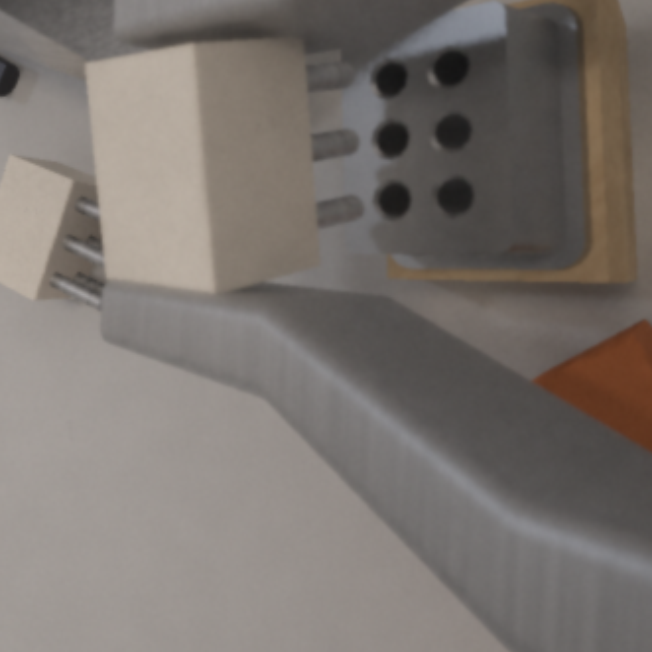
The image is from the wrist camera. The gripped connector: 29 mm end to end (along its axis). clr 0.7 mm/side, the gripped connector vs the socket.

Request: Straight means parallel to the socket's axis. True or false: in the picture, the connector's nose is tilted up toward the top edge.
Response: True
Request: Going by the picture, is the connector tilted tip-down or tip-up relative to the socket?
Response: tip-up
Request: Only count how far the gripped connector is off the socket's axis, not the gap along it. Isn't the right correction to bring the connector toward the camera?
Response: Yes
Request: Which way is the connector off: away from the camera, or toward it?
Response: away
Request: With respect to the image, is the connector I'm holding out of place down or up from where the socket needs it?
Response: down
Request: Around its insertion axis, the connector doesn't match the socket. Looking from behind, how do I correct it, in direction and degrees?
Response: Counter-clockwise by 4.3°
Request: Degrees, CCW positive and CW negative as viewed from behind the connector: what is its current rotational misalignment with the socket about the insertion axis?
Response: -4.3°
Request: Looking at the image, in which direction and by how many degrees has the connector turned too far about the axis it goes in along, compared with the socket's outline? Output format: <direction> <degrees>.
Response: clockwise 4.3
